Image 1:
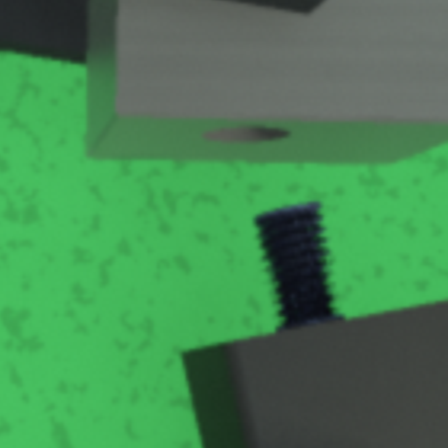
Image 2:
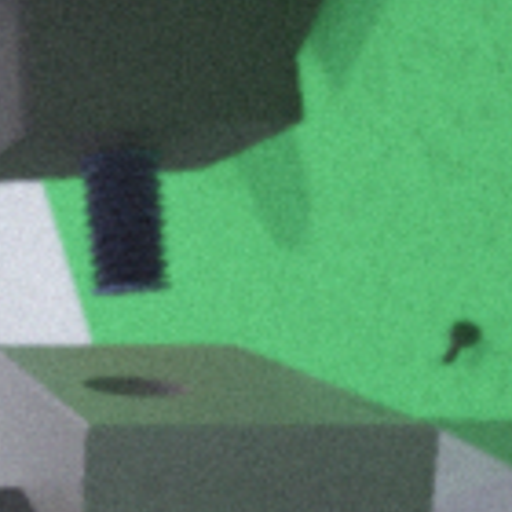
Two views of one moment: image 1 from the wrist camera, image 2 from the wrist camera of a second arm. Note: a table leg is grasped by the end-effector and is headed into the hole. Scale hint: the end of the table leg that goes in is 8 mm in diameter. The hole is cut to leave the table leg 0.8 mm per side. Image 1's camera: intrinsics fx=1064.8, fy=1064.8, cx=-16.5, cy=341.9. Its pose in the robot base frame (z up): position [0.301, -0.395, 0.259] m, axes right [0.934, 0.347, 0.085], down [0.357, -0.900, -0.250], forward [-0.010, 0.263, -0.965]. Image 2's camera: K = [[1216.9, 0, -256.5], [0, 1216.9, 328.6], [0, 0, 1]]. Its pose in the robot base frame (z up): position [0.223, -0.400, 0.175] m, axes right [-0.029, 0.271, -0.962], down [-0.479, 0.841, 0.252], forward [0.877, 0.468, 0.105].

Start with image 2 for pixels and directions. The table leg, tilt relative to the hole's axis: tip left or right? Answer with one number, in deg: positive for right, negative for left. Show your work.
Tip at (131, 292)
20 mm back along its center line: (114, 86)
If it were straight, that would be at (141, 79)
The difference has a component of 27.6 px left
At about 11.05 px/mm, that's 27.6 / 11.05 = 2.5 mm
Its tail end leans asin(2.5 / 20) = 7° that way, so its tip points right
=> 7

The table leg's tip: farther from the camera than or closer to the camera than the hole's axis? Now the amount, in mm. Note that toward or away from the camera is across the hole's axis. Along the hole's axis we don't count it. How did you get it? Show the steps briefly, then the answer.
Image 2: tip at (131, 292), hole at (134, 386)
Image 1: tip at (286, 210), hole at (245, 134)
Let g be the gap along the axis, d the offset away from image 2's camera, and s the offset to the right in image 2
s ≈ -0.7 mm
In image 2 it looks 8.9 mm out along the axis: 0.98 g + 0.19 d = 8.9
In image 1 it looks 4.6 mm across the axis (right is positive): 0.84 d - 0.54 s = 4.6
Solving: g = 8.1 mm, d = 5.0 mm
=> 5.0 mm farther

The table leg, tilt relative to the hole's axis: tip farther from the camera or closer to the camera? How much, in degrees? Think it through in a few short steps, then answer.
If it were straight, the table leg would be seen about 83° from end-on
It's seen about 93° from end-on
Its tail end leans 93 - 83 = 10° farther from the camera, so its tip points closer to the camera
=> 10 deg closer
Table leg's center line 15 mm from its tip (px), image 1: (313, 341)
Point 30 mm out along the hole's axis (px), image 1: (239, 405)
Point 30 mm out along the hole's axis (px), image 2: (151, 55)
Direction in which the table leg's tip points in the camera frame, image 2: [0.07, 1.00, -0.05]
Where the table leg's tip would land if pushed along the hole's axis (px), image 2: (127, 376)
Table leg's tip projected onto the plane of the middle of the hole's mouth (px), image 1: (287, 137)

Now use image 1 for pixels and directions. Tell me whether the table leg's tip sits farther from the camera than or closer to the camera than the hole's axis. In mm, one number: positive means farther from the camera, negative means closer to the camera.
2.1

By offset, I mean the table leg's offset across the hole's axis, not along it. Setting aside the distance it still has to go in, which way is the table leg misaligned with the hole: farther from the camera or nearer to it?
Farther
